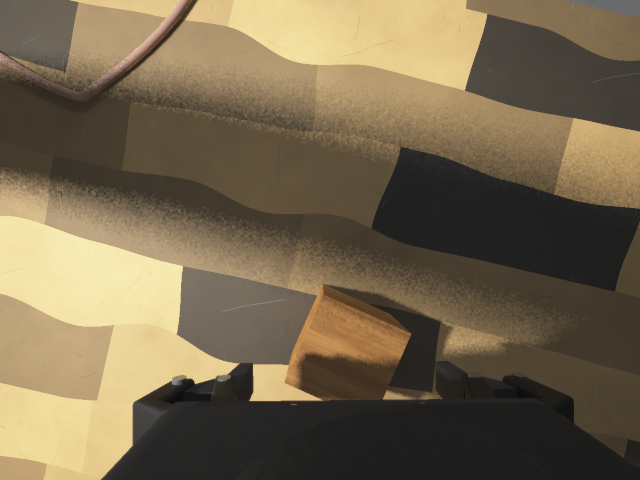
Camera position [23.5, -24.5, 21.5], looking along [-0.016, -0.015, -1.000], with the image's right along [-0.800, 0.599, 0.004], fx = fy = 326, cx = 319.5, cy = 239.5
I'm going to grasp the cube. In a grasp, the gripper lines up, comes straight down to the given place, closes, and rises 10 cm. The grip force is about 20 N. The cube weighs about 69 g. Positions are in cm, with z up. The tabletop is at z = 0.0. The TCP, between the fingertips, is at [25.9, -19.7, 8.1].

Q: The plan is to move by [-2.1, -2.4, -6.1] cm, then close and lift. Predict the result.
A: It slips out as the fingers close.

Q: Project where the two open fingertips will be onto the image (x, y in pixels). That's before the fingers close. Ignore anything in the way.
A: [277, 283] and [401, 282]

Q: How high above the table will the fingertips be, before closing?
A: 2.0 cm

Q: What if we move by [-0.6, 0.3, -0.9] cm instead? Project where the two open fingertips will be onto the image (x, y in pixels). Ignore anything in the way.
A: [272, 366] and [442, 364]

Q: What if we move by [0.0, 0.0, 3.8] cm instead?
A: [226, 430] and [482, 428]

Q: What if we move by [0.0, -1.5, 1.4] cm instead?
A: [220, 359] and [423, 357]

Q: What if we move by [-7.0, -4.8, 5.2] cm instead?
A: [320, 138] and [611, 136]

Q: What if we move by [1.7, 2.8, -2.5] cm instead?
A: [269, 425] and [423, 424]

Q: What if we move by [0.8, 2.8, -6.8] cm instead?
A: [292, 378] and [412, 377]

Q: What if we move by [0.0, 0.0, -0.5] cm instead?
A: [255, 373] and [431, 371]

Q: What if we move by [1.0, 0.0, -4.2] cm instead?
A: [254, 357] and [392, 356]
